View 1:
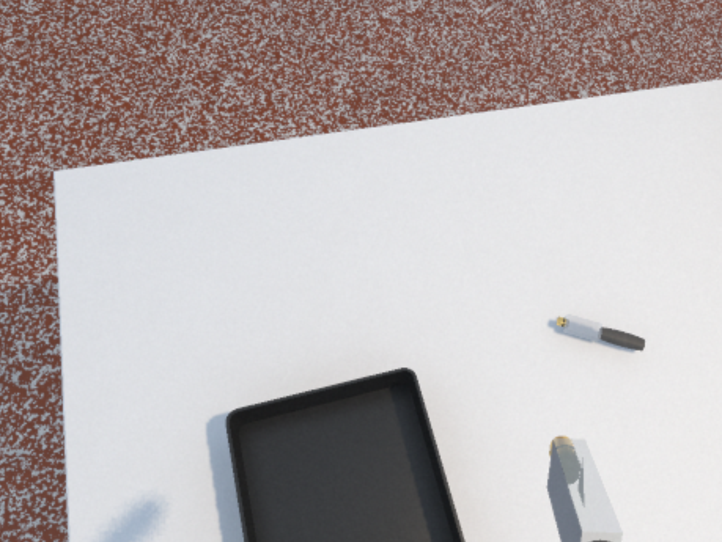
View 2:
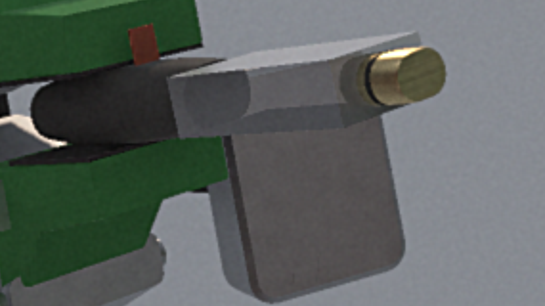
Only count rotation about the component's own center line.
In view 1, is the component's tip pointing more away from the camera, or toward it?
away
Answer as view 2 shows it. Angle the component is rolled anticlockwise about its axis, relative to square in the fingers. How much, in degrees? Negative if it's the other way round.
1.9
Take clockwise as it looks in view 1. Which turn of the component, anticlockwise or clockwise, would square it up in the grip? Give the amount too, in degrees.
1.9° anticlockwise
